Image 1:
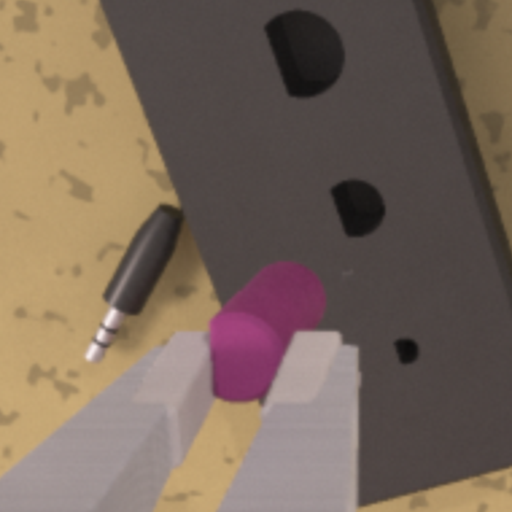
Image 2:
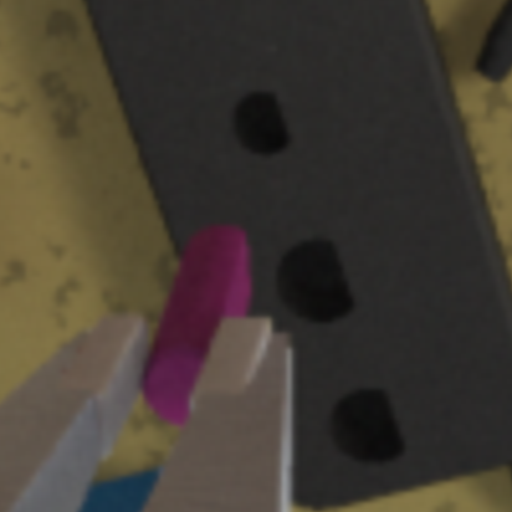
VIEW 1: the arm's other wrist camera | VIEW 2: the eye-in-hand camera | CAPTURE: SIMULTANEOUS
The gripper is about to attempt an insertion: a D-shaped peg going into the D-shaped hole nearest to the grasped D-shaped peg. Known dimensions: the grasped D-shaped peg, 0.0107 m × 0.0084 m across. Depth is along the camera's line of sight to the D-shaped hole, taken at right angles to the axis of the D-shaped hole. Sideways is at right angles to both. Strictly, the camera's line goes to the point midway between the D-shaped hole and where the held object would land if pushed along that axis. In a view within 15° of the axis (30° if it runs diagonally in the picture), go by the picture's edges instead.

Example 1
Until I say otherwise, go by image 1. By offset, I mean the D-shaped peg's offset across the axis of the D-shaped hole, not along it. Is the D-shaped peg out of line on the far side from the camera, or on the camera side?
On the camera side, 2 mm.

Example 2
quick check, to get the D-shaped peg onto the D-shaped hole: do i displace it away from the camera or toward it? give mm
away from the camera, 2 mm

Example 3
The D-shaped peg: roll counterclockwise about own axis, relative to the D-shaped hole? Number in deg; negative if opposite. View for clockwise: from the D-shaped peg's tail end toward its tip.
-17

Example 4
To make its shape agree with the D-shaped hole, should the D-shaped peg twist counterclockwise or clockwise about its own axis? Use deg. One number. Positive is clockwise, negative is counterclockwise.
-17

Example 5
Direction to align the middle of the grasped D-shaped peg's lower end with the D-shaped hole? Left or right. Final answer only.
Right

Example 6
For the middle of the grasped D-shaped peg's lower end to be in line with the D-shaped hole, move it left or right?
Right

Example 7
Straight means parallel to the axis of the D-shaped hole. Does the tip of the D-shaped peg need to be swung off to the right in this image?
No.

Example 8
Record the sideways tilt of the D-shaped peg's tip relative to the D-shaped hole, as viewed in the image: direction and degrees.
Right, 4°

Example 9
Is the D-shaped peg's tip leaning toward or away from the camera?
It's leaning away from the camera.

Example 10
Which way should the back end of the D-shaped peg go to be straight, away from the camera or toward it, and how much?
Away from the camera, 7 degrees.

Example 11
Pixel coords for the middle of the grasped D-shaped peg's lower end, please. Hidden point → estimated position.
(287, 298)

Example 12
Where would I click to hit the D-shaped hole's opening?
(354, 208)

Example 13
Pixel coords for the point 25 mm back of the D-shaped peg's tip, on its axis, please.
(246, 348)

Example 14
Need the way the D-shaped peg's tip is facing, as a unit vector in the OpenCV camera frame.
[0.01, -0.17, 0.98]

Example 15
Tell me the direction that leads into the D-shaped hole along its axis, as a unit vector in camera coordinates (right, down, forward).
[0.00, -0.31, 0.95]

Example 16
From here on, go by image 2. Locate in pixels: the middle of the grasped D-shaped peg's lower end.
(225, 260)

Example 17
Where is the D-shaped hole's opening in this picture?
(264, 123)

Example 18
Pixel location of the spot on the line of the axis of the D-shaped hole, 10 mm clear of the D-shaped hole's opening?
(255, 139)

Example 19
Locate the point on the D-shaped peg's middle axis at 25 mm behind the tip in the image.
(194, 366)

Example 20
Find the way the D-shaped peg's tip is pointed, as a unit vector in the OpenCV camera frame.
[-0.01, -0.44, 0.90]

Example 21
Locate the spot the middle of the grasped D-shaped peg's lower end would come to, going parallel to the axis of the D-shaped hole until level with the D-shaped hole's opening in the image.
(279, 145)

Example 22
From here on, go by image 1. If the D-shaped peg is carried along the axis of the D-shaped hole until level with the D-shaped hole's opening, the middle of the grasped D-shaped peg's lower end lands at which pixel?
(340, 187)
